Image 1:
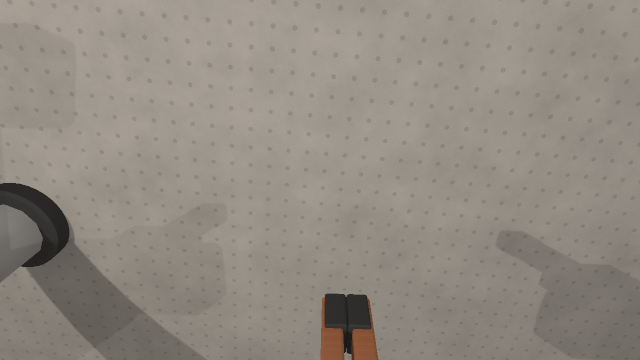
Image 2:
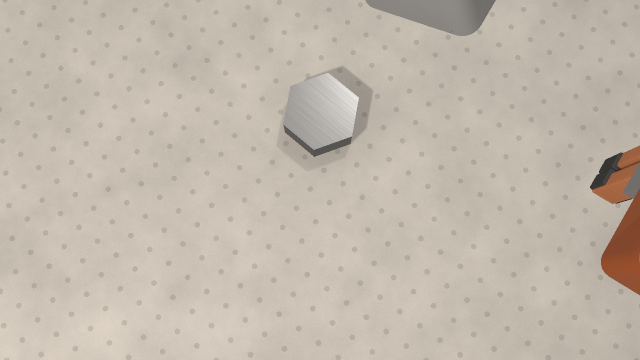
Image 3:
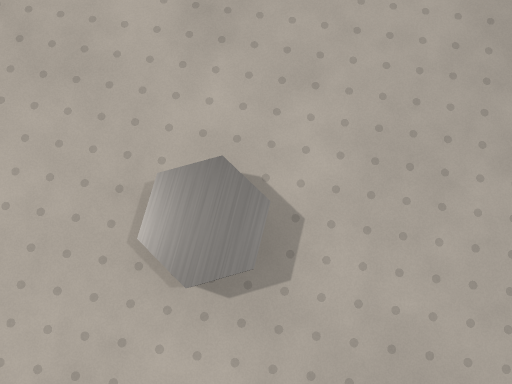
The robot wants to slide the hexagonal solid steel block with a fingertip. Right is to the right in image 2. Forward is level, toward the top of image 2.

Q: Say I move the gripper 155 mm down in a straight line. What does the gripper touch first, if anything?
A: Nothing
